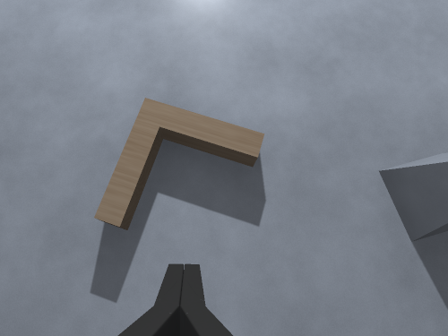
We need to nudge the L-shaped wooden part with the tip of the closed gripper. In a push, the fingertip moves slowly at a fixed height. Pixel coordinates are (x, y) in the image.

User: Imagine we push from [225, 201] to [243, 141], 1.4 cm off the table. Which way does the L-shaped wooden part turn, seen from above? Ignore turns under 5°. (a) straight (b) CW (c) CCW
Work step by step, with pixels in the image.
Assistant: In the image, it goes mostly up.
The center of mass is at [170, 151].
The push's line passes right of the center of mass.
Pushing up, right of the center of mass, turns it counterclockwise.
Answer: c
